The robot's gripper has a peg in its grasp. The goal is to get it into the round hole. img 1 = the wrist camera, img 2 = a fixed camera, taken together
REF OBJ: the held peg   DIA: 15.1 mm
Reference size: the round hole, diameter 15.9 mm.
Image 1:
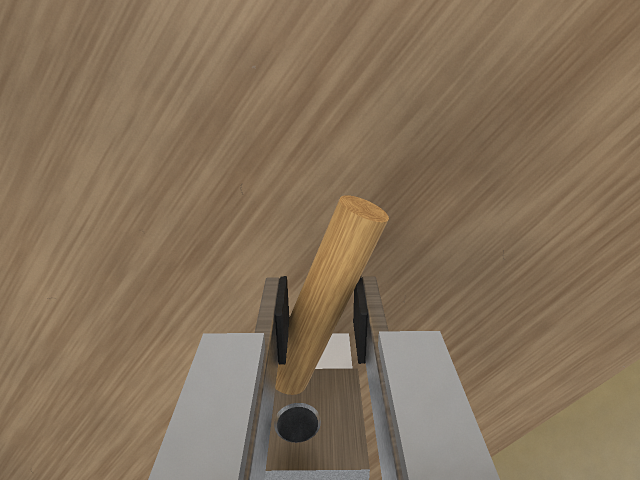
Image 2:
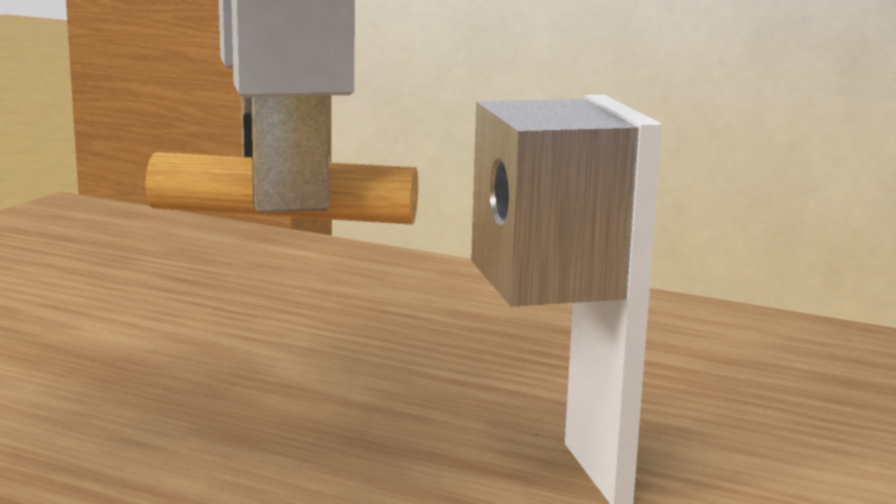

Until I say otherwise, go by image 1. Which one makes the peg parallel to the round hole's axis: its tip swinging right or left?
right

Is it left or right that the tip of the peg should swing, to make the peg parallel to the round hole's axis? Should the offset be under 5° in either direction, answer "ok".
right

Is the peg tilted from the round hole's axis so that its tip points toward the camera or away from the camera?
away

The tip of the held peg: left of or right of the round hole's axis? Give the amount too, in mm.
3 mm left

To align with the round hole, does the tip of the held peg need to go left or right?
right

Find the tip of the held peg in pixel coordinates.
[287, 377]

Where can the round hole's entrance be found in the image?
[297, 421]

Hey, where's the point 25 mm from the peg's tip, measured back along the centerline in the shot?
[311, 325]

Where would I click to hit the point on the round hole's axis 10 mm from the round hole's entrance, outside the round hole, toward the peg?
[296, 403]

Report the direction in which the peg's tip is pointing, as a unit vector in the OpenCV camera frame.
[-0.35, 0.83, 0.43]

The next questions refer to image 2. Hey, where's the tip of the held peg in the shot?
[414, 195]

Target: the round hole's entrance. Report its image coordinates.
[499, 191]

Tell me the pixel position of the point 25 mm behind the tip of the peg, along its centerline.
[320, 190]

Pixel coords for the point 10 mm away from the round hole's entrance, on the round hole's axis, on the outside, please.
[462, 193]

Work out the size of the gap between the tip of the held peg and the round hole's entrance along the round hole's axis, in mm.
24

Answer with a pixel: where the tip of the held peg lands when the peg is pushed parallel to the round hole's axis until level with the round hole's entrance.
[502, 192]

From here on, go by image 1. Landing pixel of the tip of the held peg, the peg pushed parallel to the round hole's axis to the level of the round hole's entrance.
[290, 422]

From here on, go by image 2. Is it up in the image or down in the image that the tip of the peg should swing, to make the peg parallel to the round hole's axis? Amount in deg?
6° up

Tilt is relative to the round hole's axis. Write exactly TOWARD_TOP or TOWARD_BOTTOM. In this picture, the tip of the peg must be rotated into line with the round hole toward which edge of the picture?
TOWARD_TOP
